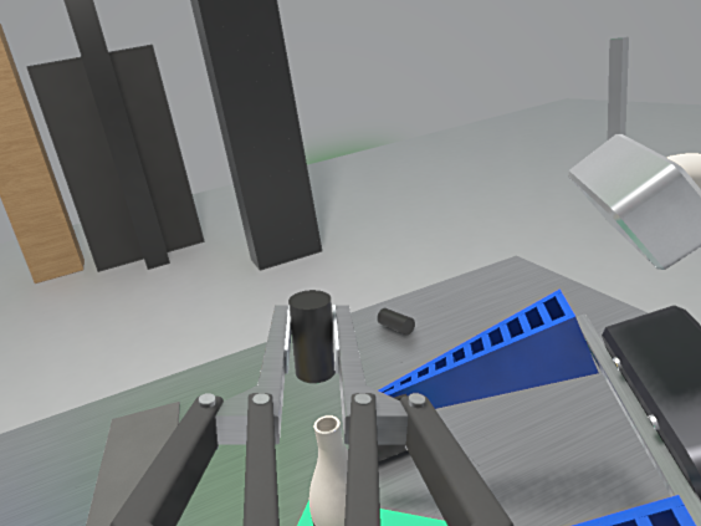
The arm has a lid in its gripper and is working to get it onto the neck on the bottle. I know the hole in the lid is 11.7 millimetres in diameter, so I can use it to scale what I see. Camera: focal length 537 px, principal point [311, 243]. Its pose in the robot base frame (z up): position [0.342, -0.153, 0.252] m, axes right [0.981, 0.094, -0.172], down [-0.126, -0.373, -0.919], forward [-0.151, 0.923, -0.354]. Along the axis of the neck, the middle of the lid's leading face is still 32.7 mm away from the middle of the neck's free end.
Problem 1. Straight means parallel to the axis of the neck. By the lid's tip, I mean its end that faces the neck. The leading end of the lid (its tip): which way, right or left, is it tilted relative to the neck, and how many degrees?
Left, 6°
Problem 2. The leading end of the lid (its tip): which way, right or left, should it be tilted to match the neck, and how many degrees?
Right, 6°
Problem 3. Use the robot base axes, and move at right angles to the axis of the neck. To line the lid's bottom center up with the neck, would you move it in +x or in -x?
-x
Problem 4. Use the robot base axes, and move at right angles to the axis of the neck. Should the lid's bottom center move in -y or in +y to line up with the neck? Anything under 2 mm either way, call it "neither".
+y
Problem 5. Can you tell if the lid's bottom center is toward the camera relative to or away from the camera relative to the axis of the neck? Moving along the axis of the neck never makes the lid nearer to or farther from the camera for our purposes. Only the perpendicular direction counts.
Toward
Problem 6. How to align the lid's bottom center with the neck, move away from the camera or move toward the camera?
Away
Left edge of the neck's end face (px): [313, 427]
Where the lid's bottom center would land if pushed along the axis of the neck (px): [329, 438]
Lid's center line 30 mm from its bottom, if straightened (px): [301, 303]
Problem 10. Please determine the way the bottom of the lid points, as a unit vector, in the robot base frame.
[-0.10, -0.02, -0.99]
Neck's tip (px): [326, 424]
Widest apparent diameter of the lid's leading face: 41 px
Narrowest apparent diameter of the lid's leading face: 23 px
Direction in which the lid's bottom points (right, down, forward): [0.07, 0.93, 0.35]
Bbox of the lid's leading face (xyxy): [295, 360, 335, 384]
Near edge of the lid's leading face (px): [318, 383]
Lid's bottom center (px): [315, 371]
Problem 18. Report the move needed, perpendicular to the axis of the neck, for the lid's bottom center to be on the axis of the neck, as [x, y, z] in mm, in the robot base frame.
[-1.6, 8.8, 0.0]
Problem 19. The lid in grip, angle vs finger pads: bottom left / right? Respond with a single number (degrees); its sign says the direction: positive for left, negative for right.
-4
